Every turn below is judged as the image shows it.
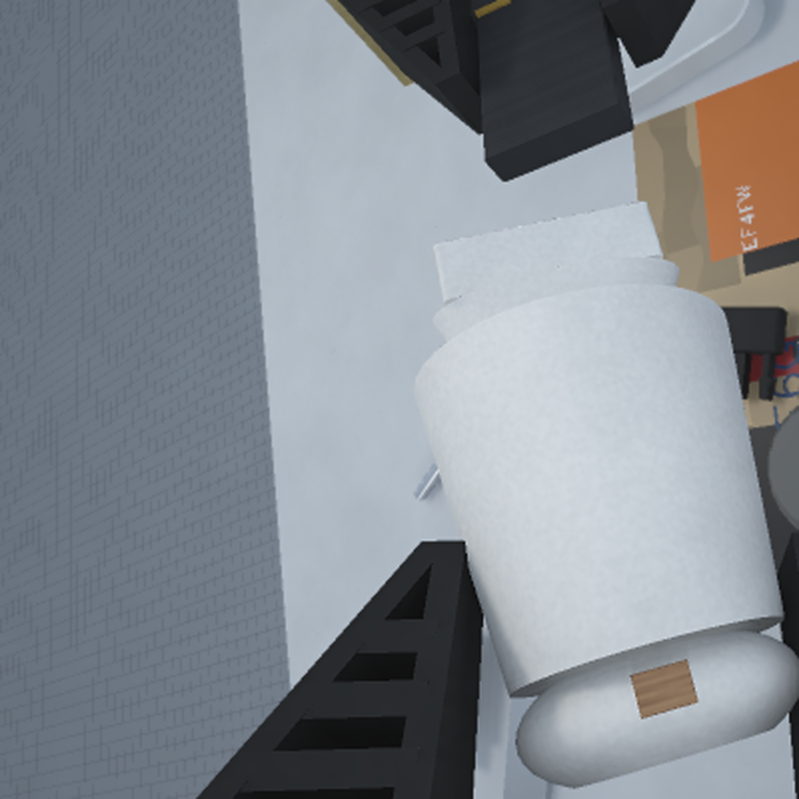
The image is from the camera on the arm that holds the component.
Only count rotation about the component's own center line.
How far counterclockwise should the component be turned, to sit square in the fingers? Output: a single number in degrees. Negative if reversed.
+1
